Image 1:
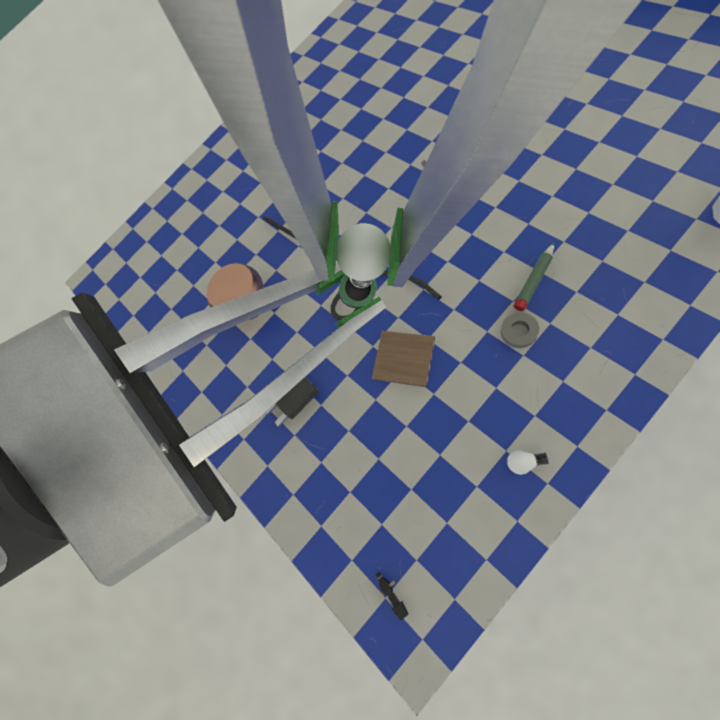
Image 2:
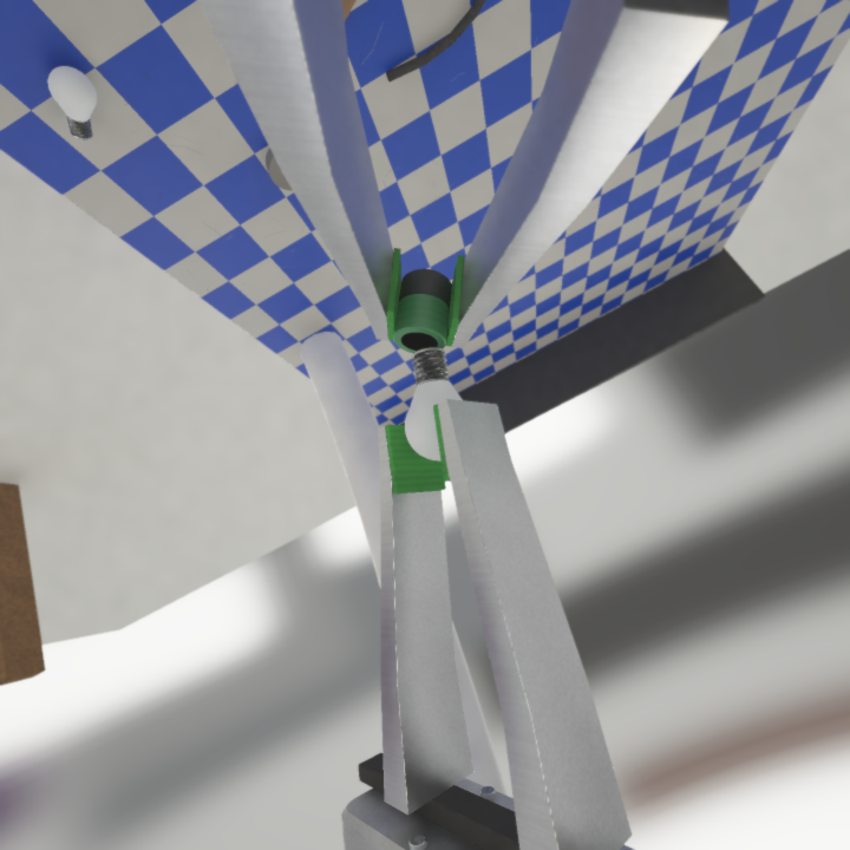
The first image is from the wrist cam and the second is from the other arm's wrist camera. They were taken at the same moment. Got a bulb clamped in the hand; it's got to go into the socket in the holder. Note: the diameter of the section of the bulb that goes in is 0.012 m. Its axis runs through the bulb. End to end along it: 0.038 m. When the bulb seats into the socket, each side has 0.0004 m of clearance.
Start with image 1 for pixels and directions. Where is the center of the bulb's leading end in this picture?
(361, 276)

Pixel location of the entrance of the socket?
(358, 287)

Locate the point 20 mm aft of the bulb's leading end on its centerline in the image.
(362, 259)

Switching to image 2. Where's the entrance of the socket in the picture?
(419, 342)

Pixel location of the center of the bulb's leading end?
(428, 353)

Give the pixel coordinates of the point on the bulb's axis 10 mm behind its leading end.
(432, 380)

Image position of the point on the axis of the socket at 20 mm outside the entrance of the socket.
(412, 395)

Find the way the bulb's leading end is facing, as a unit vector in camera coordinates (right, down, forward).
[-0.14, -0.97, 0.22]

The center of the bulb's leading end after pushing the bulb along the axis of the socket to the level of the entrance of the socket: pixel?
(429, 349)

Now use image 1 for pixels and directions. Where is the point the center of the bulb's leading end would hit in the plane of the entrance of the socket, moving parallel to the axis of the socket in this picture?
(361, 277)

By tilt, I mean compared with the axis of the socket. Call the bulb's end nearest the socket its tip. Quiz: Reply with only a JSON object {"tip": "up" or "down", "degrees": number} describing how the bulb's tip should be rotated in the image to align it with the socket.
{"tip": "up", "degrees": 16}

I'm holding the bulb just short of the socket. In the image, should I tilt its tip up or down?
Up

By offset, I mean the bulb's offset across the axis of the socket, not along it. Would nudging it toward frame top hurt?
Yes

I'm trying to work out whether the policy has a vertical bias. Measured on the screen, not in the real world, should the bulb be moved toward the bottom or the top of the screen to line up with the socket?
Bottom

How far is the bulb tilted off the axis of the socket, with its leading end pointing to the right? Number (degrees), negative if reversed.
2
